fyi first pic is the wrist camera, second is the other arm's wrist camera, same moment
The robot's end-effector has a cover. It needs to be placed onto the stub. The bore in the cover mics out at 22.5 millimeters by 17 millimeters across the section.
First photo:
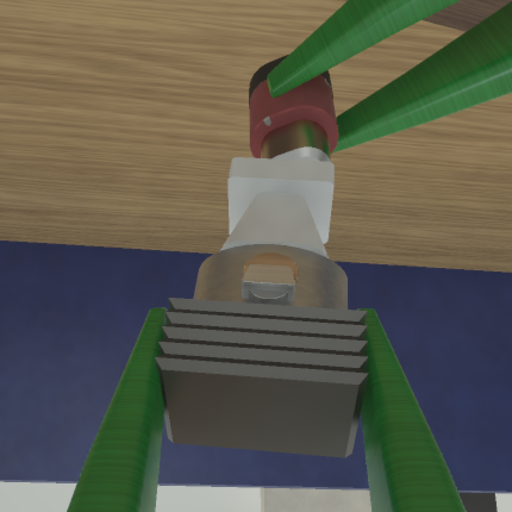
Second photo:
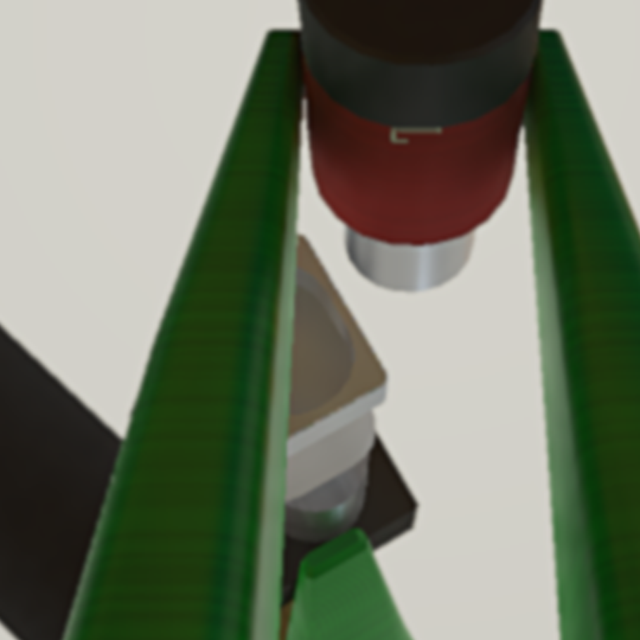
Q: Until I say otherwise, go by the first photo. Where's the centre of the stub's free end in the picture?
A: (296, 176)
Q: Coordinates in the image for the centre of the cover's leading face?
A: (281, 190)
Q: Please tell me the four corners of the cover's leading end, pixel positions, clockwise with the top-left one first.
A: (231, 156), (334, 161), (328, 223), (232, 217)
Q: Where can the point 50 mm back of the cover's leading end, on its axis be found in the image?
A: (266, 338)
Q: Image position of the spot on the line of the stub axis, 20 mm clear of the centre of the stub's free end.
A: (300, 219)
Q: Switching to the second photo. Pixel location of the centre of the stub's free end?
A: (404, 222)
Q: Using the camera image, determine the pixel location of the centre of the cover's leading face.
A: (282, 336)
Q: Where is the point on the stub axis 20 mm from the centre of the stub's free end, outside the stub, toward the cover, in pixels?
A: (401, 296)
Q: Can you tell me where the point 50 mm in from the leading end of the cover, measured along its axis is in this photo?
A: (290, 440)
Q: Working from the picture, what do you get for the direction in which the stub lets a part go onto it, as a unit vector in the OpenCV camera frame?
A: [0.01, -0.61, -0.79]
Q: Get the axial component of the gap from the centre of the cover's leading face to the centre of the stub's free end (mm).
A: 27.2 mm
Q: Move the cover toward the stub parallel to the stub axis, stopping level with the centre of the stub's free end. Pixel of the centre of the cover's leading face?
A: (272, 239)
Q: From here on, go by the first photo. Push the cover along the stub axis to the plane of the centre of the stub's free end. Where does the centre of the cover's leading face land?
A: (278, 132)
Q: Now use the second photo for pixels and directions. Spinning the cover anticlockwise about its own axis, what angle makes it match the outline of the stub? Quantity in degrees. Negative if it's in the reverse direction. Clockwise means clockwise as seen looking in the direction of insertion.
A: 23
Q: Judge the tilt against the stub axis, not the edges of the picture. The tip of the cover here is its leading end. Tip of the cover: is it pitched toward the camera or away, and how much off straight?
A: Toward, 6°
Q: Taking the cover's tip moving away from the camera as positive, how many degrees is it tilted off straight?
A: -6°
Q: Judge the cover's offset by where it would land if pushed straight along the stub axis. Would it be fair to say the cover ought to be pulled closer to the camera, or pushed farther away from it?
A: pushed
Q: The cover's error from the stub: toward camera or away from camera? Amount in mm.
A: Toward camera, 1.9 mm.
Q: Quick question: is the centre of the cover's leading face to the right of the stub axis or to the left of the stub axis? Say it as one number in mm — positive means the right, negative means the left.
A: -16.5
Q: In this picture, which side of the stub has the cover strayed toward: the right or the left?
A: It has strayed toward the left.
